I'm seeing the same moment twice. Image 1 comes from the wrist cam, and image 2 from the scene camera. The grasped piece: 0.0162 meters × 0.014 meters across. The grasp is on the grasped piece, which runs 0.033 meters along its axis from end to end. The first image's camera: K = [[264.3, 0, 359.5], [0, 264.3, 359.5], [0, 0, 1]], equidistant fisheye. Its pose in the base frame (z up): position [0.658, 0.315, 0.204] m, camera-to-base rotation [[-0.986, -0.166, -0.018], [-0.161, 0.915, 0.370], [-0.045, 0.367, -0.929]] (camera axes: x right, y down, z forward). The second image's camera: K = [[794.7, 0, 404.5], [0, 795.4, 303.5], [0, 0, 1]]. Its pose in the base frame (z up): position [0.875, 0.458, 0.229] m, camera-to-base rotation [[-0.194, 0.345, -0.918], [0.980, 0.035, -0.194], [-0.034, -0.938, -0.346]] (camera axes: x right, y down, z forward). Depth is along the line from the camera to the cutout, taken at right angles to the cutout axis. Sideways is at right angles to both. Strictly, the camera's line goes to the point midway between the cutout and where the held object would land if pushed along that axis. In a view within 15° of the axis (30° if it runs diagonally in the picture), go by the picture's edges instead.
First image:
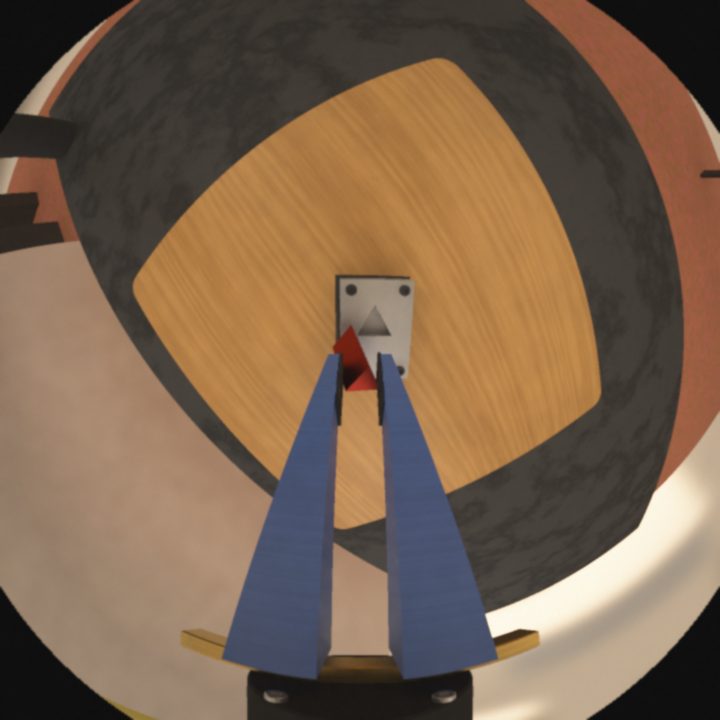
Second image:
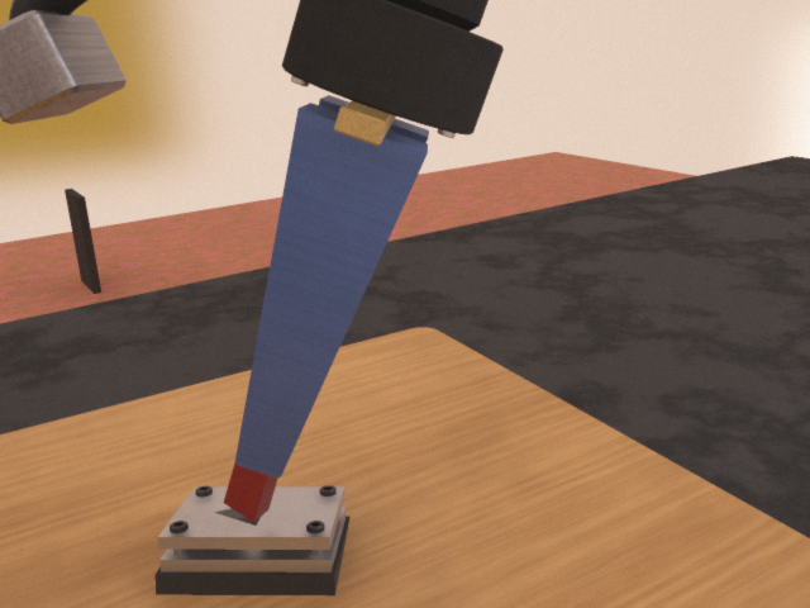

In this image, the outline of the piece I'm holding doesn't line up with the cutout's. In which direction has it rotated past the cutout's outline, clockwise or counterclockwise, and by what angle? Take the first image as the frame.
Clockwise, 6°.

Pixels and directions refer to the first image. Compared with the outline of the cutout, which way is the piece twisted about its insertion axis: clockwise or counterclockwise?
It's twisted clockwise.

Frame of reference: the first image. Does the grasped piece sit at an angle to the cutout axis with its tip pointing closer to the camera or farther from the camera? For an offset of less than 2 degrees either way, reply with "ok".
Closer

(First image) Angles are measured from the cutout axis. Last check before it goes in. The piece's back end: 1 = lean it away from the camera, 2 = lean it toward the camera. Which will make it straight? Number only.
2
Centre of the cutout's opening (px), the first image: (374, 326)
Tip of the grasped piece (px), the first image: (348, 339)
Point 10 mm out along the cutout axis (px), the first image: (377, 331)
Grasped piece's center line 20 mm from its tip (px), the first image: (357, 363)
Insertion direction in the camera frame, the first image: [-0.11, -0.37, 0.92]
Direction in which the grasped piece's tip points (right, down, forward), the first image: [-0.25, -0.62, 0.74]
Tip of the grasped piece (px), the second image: (248, 511)
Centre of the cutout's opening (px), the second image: (246, 512)
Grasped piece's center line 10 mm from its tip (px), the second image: (256, 483)
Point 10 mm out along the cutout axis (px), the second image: (244, 486)
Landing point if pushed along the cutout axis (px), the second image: (250, 532)
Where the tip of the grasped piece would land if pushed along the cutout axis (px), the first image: (347, 335)
